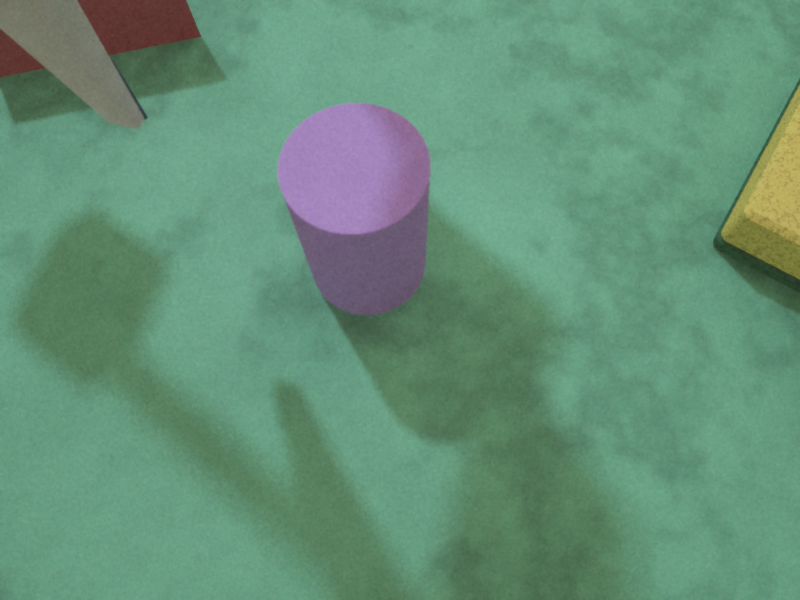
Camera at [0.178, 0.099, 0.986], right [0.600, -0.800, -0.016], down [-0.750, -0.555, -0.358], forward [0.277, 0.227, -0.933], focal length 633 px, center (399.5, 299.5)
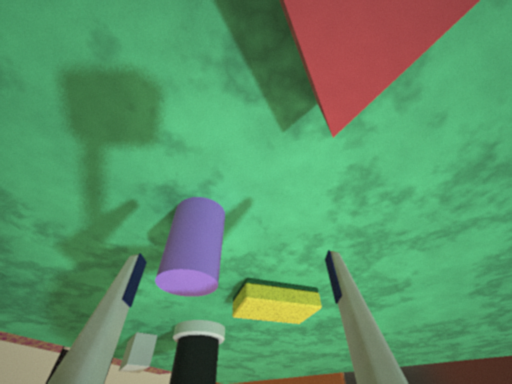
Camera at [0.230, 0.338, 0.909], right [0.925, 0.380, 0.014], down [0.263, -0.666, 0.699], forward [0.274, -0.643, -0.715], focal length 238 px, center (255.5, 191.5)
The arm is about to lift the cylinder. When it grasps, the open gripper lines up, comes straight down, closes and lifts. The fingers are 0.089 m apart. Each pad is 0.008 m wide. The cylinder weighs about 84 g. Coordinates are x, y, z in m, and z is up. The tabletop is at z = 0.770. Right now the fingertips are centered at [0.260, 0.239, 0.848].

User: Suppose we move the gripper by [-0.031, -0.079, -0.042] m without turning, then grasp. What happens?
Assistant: It's held firmly, and lifts cleanly.

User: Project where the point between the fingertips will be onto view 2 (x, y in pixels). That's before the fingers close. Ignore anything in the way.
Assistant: [168, 250]
